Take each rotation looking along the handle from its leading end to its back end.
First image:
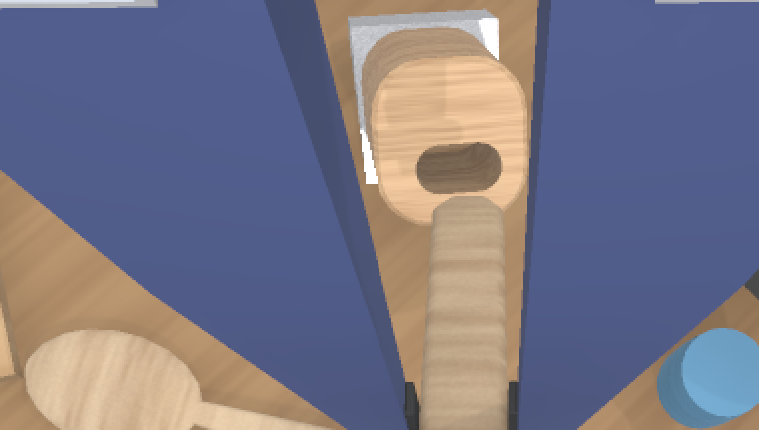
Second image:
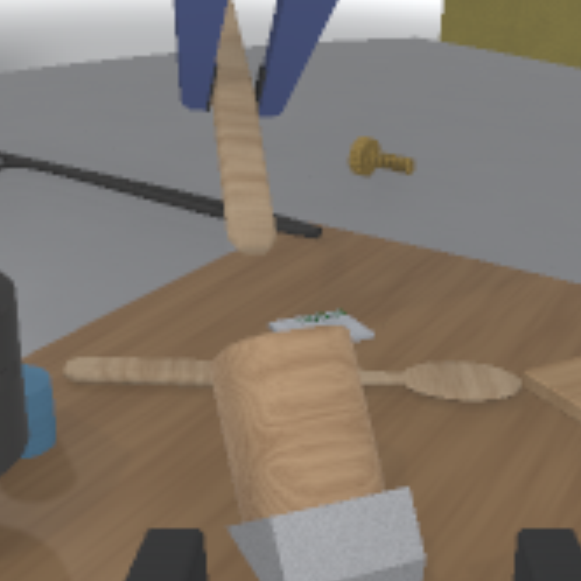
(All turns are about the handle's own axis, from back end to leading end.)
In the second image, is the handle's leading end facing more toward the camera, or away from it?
Toward
